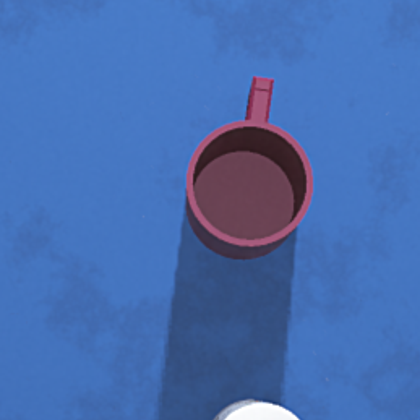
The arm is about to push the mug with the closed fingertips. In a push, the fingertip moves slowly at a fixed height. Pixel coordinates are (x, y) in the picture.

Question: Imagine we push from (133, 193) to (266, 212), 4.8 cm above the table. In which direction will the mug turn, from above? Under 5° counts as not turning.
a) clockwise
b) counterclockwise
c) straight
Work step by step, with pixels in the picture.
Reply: In the picture, it goes mostly right.
The center of mass is at (246, 183).
The push's line passes below the center of mass.
Pushing right, below the center of mass, turns it counterclockwise.
Answer: b
